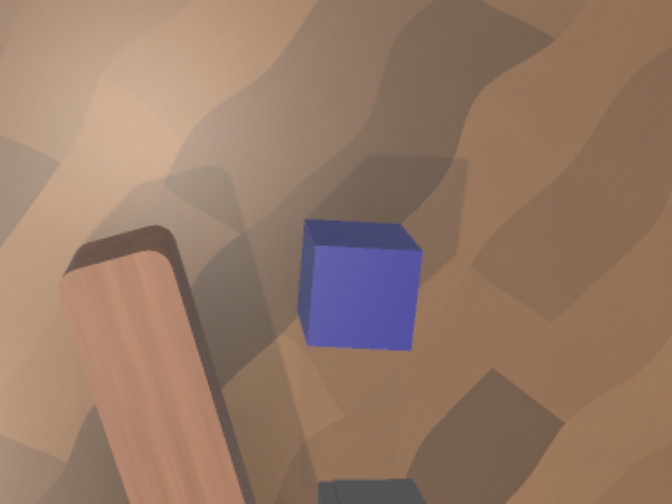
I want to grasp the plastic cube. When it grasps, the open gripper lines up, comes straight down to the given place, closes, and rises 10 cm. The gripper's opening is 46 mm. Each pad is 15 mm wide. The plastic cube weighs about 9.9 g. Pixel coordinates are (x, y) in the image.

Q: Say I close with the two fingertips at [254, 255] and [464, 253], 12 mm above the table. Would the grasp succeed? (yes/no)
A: yes
